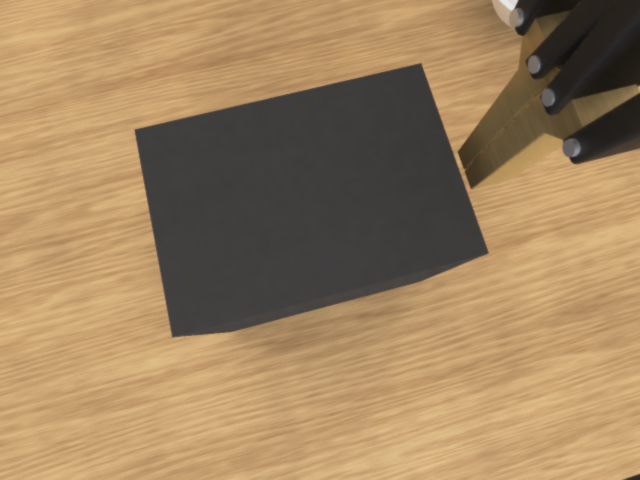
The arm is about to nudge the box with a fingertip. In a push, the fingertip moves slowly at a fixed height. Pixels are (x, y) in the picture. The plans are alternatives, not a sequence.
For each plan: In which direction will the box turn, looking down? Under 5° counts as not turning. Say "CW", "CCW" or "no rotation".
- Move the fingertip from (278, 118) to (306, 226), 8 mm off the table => no rotation
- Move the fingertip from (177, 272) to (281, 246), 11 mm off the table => no rotation
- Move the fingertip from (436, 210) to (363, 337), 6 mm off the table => CW
